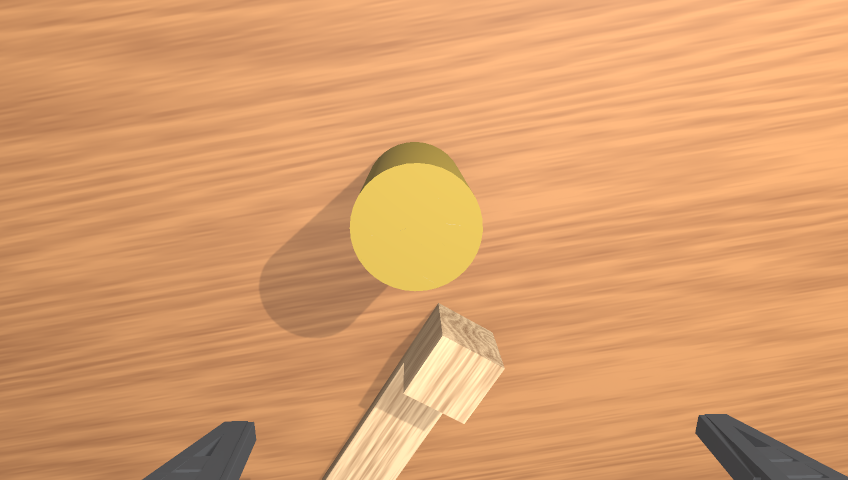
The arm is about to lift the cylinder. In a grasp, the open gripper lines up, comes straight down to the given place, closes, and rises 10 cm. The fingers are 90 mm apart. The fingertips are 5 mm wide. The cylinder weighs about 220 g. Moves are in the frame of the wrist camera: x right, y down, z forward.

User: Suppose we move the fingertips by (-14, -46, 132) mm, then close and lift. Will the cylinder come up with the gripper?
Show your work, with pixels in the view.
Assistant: Open fingertips: (321, 222) and (512, 221)
Their height above the table: 74 mm
Way in: clear.
The fingers overlap it by 12 mm from their tips.
Width at the pads: 58 mm
Once gripped, the pads press on it head-on.
Weight: about 220 g
Center of mass: (415, 207), 0 mm horizontally from the middle of where it's gripped
The pads can hold that.
Answer: Yes

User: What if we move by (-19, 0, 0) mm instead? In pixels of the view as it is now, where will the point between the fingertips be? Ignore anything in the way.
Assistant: (383, 426)

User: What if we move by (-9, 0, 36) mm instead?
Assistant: (430, 377)
